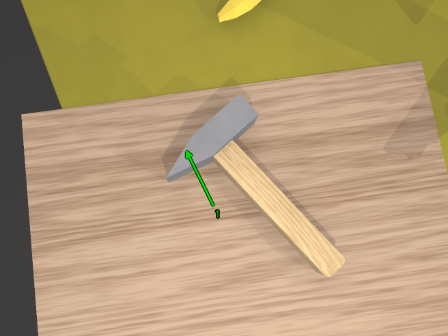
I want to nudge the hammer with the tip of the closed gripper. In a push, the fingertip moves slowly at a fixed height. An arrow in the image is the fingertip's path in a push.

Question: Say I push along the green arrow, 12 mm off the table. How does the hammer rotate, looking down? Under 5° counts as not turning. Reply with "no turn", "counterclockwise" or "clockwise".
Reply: clockwise

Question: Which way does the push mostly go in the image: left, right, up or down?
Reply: up

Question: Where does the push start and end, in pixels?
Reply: From [213, 205] to [186, 151]
